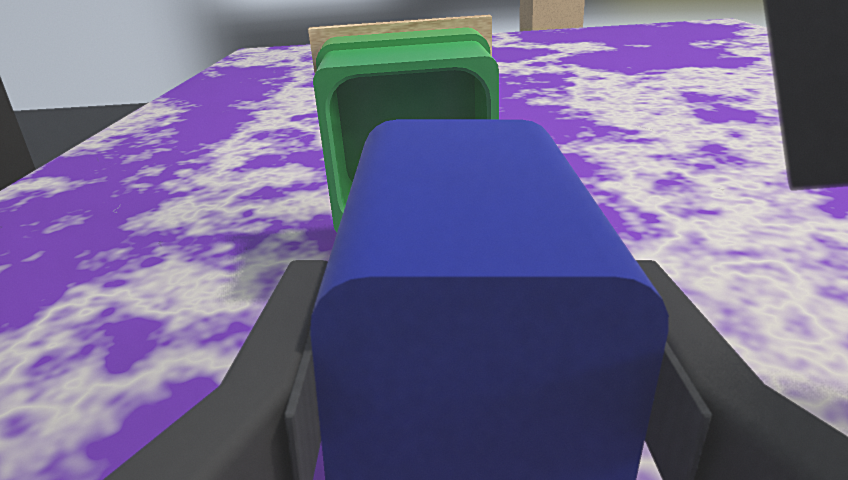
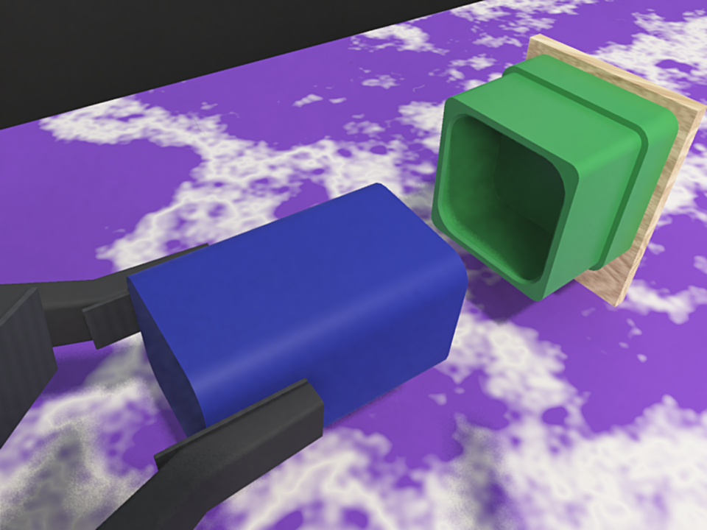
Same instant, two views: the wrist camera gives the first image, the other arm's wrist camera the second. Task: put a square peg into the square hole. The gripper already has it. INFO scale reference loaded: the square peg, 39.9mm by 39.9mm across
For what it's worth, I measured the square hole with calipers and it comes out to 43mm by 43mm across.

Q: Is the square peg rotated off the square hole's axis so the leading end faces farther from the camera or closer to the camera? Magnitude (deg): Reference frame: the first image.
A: 1.5° farther
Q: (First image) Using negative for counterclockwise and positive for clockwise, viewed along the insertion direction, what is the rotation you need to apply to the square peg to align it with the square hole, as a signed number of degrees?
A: -3.5°
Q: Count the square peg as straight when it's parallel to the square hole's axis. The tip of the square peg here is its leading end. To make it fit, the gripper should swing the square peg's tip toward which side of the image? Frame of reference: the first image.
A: Left
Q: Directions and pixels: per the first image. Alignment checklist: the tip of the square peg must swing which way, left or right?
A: left
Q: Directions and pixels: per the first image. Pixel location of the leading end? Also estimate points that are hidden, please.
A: (457, 209)
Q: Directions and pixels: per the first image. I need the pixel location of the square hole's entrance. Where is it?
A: (411, 152)
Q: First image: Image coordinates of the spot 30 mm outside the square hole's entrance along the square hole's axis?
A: (416, 192)
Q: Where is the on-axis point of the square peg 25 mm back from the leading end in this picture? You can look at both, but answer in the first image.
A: (463, 262)
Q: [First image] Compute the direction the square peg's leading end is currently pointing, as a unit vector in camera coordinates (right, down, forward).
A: [0.00, -0.44, 0.90]
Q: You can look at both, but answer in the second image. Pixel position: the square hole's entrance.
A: (493, 200)
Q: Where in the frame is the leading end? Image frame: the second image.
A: (407, 273)
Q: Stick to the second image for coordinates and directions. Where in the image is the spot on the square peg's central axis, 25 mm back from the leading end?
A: (327, 310)
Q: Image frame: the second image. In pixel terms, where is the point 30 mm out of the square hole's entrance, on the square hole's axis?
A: (419, 239)
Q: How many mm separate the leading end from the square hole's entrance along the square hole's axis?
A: 41.4 mm
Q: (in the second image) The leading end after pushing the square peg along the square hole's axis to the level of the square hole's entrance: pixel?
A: (514, 214)
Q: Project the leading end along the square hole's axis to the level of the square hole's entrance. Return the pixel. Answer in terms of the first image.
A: (441, 149)
